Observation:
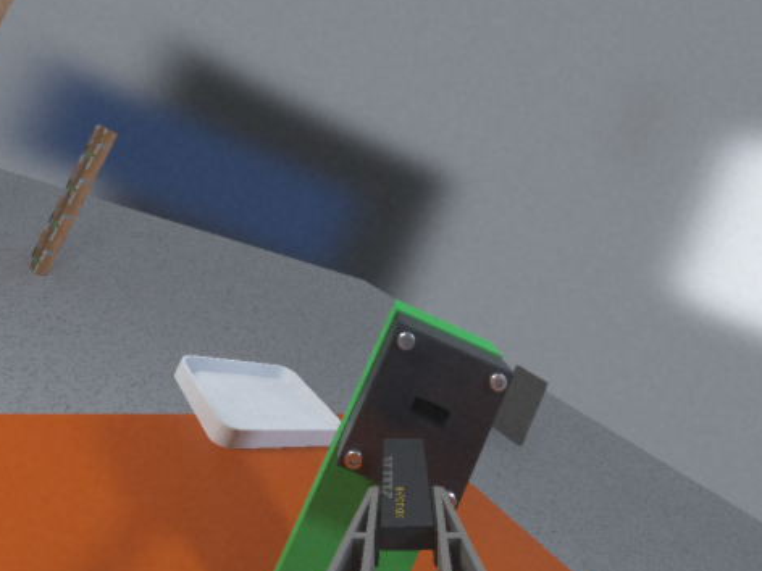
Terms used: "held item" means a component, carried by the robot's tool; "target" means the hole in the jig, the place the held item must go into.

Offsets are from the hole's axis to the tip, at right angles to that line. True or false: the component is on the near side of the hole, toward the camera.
False
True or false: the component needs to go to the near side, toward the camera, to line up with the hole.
True
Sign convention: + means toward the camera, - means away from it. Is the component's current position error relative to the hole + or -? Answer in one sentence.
The error is -.
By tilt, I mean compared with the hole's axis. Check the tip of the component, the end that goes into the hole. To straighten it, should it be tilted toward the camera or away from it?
Away from it
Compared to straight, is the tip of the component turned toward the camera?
Yes
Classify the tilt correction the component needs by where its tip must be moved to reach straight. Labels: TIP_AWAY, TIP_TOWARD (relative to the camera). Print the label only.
TIP_AWAY
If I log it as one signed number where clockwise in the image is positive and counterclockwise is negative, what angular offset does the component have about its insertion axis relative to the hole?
-24.4°
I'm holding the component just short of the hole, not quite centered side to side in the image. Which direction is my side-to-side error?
Leftward.
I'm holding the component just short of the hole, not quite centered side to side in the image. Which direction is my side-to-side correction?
Rightward.
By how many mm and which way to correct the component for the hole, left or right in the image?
12 mm right
